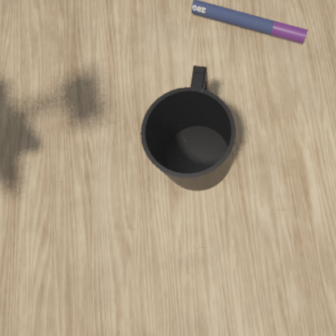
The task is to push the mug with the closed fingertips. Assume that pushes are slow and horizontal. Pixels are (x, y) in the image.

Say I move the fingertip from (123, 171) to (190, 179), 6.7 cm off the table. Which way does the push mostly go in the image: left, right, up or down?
right

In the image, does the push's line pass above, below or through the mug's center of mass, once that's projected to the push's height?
Below it

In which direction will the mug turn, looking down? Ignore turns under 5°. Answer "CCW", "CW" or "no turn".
CCW
